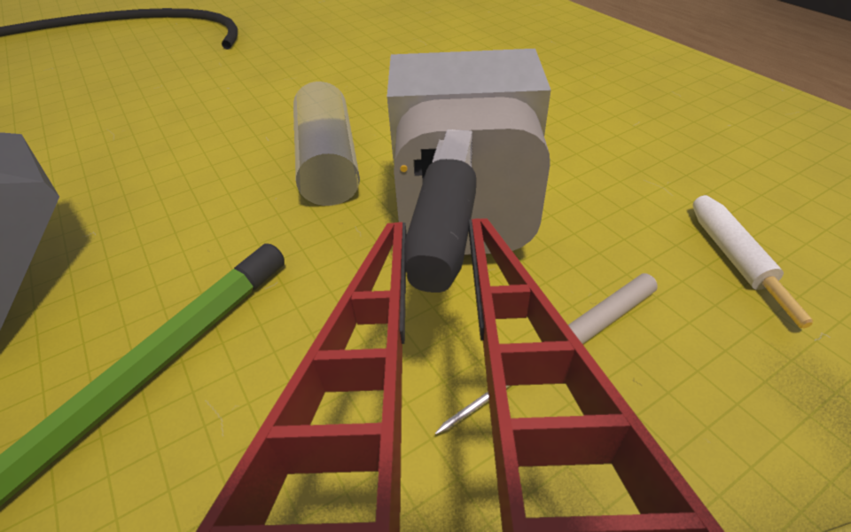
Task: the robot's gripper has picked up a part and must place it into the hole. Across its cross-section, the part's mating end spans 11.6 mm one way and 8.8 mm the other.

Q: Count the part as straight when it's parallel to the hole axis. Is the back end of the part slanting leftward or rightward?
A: It slants leftward.
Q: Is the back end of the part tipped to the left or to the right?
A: left
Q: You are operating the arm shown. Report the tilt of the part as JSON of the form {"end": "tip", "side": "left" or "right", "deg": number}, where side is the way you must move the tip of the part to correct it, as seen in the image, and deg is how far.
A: {"end": "tip", "side": "left", "deg": 11}
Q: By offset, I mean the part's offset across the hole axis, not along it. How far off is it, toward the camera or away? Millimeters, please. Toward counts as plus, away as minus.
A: +6.2 mm
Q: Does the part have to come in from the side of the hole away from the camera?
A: No
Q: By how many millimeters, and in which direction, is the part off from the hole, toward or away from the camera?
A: 6.2 mm toward the camera
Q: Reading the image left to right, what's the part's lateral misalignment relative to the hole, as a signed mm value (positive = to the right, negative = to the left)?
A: +7.3 mm
